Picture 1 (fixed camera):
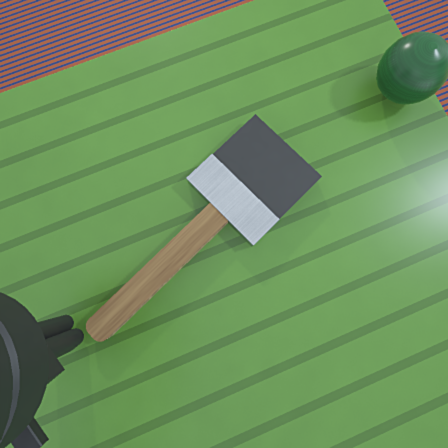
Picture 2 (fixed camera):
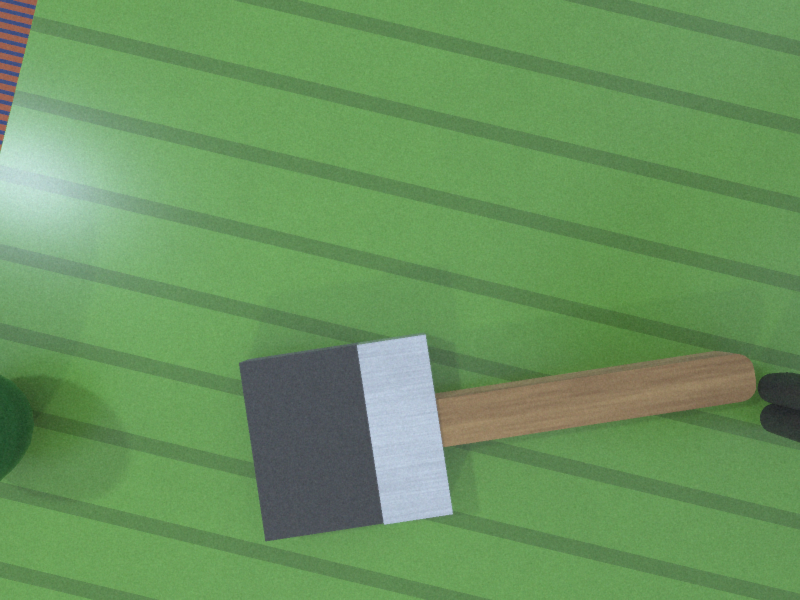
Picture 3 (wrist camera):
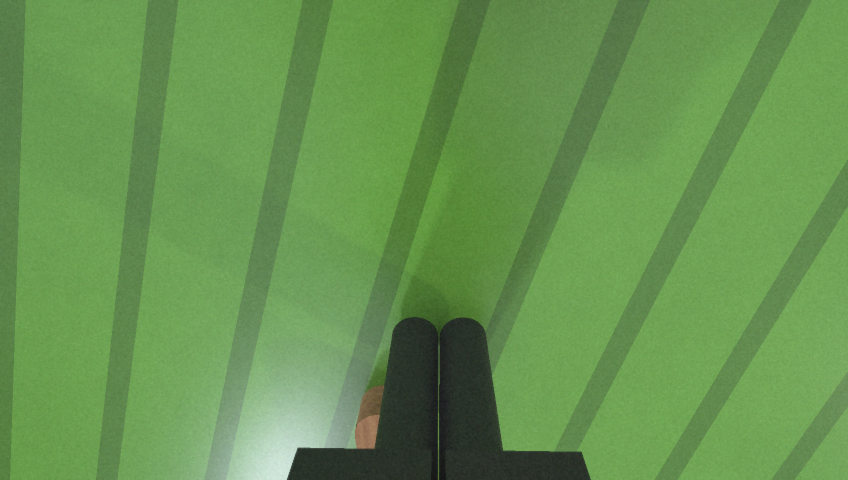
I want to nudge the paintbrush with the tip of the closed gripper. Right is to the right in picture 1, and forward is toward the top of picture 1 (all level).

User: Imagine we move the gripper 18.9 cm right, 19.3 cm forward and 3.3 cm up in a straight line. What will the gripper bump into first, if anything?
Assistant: The paintbrush
